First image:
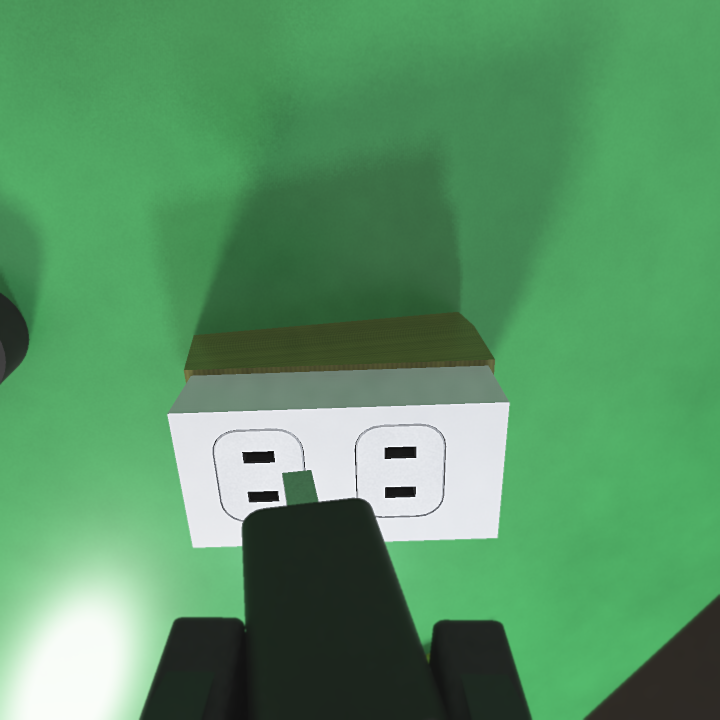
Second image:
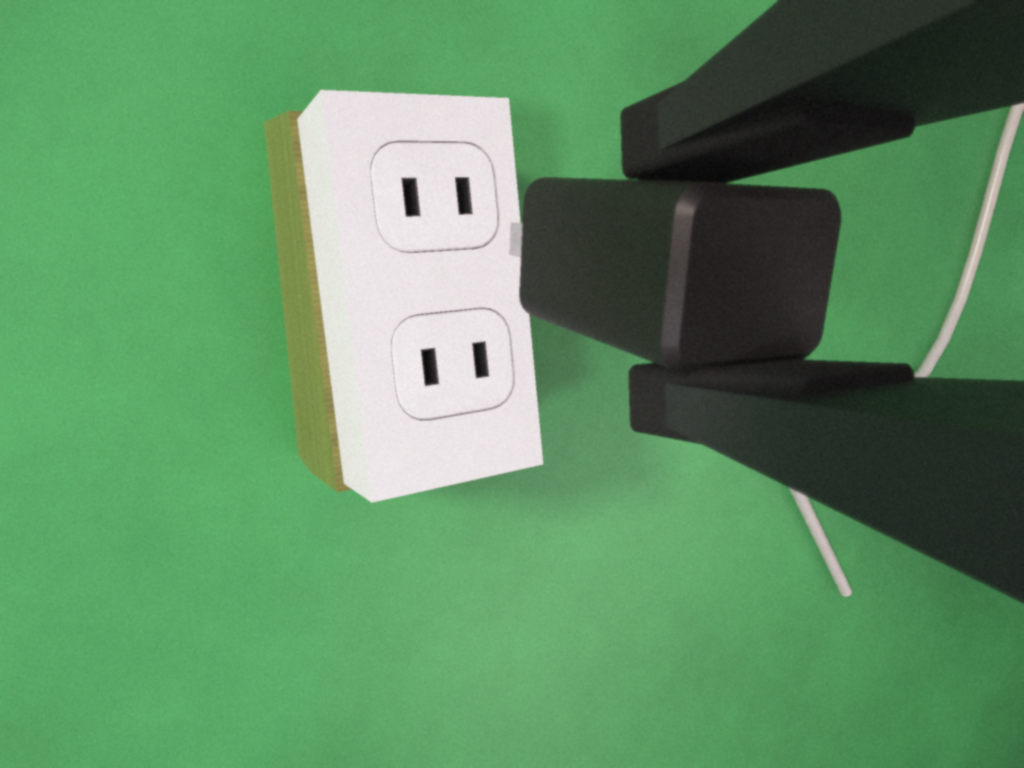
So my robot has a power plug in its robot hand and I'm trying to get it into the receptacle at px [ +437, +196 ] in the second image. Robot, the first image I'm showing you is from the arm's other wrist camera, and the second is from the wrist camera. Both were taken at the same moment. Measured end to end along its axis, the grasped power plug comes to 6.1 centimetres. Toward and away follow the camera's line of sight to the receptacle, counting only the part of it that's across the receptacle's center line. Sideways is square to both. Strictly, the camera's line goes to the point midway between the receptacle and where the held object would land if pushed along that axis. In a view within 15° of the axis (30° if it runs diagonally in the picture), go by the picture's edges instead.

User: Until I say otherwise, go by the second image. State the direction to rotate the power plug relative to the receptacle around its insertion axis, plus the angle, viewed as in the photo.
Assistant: counterclockwise, 3°

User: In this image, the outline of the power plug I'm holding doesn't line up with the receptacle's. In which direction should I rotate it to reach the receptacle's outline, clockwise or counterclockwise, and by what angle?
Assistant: Counterclockwise, 3°.

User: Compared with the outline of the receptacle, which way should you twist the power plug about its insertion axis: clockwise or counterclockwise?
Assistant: Twist it counterclockwise.

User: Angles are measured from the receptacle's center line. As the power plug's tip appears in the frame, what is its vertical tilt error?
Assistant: Tip tilted up

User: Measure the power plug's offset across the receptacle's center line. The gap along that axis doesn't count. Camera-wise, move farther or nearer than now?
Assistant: Nearer

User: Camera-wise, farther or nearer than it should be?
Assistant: Farther

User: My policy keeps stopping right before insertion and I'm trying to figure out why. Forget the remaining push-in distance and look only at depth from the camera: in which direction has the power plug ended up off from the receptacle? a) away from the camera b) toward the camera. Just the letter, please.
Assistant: a

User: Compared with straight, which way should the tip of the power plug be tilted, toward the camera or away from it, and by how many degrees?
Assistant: Toward the camera, 5°

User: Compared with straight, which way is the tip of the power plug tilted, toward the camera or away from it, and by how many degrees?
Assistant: Away from the camera, 5°

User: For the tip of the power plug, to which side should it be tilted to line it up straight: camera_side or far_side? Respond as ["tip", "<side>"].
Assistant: ["tip", "camera_side"]

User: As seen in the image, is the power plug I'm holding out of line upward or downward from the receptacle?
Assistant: downward

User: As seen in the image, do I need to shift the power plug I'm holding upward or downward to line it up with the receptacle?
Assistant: upward

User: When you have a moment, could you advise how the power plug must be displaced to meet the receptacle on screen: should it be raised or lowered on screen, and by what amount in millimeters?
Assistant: Raised, 14.9 mm
